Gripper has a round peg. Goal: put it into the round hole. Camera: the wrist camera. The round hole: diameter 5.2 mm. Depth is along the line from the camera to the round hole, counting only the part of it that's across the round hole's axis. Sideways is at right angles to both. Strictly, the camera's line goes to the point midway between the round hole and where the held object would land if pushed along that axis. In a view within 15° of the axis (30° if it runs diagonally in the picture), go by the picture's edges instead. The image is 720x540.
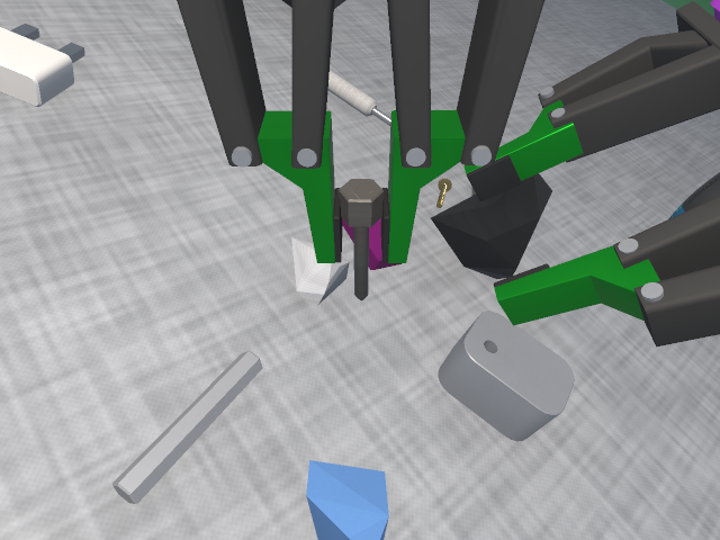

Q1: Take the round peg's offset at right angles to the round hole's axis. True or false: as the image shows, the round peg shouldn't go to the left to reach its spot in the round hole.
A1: True
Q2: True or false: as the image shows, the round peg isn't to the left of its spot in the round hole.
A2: False
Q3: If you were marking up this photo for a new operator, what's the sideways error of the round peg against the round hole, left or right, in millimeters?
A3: Left, 44.2 mm
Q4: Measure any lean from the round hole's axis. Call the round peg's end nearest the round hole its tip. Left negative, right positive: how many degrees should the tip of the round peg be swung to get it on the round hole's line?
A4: -18°
